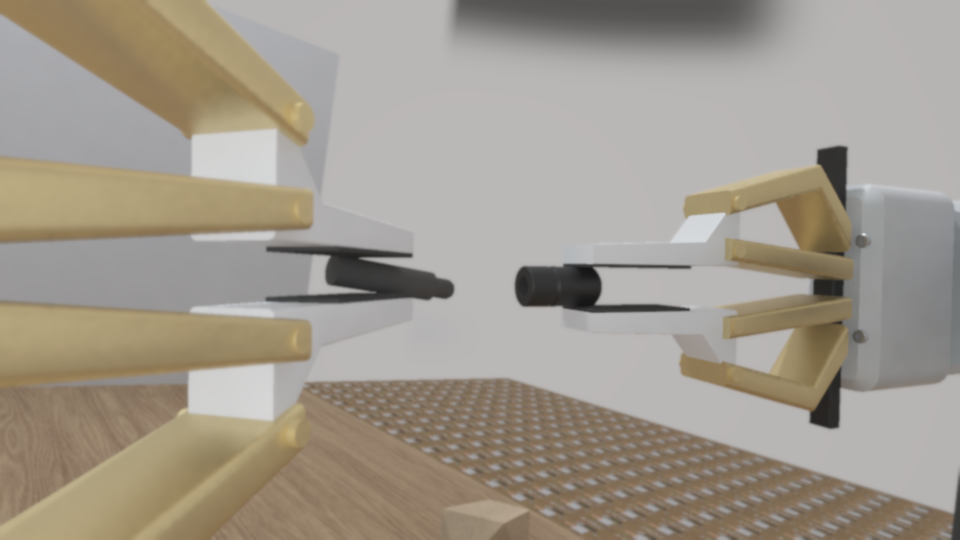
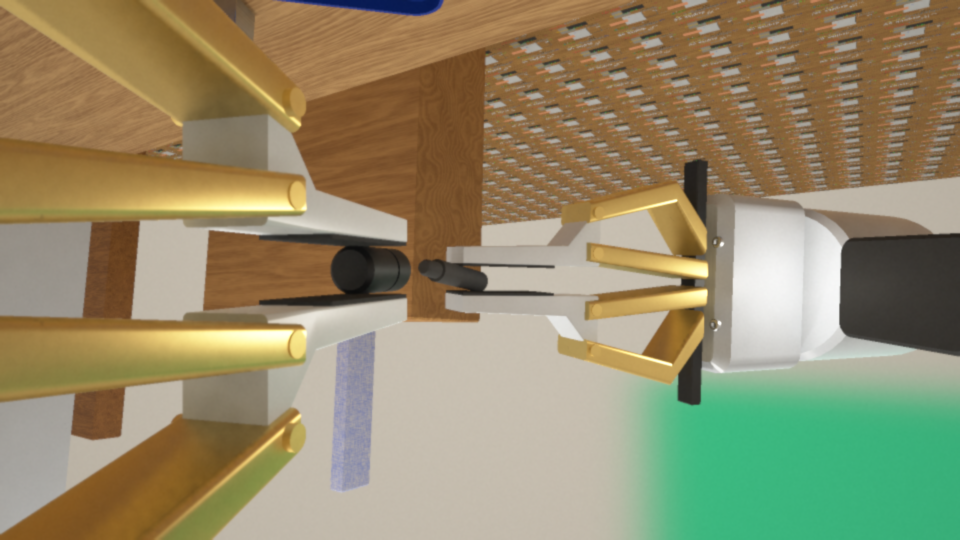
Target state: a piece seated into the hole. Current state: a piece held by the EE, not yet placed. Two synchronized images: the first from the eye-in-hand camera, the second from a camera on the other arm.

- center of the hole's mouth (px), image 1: (523, 286)
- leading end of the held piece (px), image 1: (449, 289)
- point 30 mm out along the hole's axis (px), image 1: (424, 286)
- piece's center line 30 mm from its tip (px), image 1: (350, 272)
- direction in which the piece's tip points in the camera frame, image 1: [0.77, 0.16, 0.62]
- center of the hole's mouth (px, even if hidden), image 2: (391, 270)
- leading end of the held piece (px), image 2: (423, 267)
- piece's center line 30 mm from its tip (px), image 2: (472, 280)
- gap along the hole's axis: 22.8 mm
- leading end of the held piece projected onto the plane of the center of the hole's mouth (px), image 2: (393, 266)
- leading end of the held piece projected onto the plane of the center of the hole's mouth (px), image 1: (524, 289)
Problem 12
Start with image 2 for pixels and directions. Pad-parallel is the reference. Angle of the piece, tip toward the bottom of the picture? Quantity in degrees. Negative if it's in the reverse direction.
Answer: -8
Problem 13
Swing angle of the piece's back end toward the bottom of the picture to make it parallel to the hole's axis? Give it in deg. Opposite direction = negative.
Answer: -9
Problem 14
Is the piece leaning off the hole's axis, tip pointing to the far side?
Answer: yes
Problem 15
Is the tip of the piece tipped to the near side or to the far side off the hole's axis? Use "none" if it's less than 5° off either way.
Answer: far side
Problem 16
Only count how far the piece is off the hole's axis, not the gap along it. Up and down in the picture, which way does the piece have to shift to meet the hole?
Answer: Down
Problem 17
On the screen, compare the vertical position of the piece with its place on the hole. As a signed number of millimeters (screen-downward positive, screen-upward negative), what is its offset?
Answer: -1.0 mm
